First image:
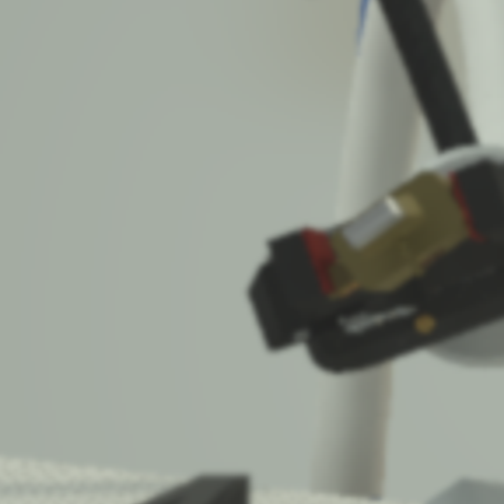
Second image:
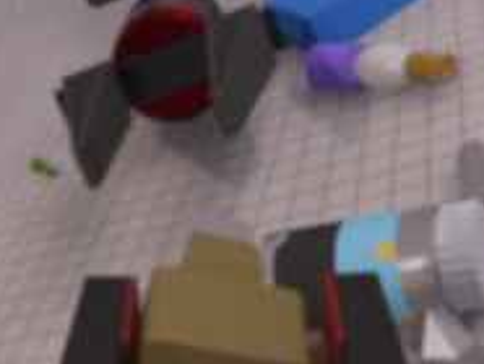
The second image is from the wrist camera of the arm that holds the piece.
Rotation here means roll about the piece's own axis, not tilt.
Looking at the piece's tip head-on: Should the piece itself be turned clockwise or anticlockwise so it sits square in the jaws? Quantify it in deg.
Clockwise, 15°
